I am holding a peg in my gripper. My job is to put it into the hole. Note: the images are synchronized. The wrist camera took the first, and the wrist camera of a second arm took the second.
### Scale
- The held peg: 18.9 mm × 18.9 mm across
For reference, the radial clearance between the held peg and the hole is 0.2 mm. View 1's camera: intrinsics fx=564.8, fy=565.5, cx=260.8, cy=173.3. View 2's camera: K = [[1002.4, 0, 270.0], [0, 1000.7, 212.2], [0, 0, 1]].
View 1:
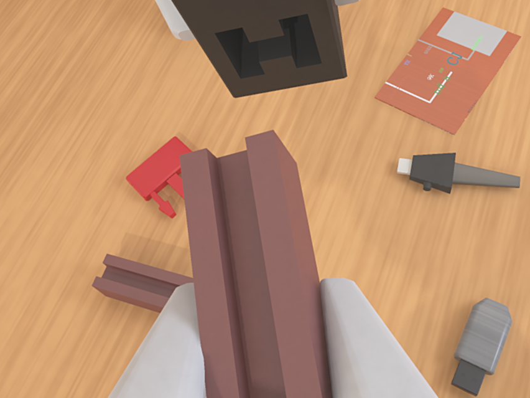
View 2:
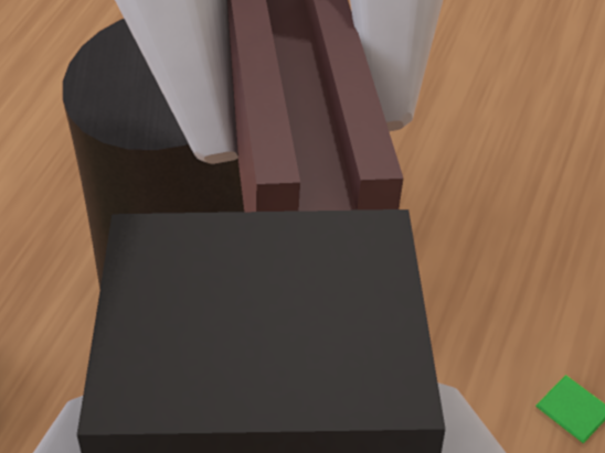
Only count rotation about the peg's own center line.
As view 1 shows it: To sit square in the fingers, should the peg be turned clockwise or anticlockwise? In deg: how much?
16° clockwise

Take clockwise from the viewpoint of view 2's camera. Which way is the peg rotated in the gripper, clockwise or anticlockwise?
clockwise

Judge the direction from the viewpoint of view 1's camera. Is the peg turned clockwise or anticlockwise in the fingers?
anticlockwise
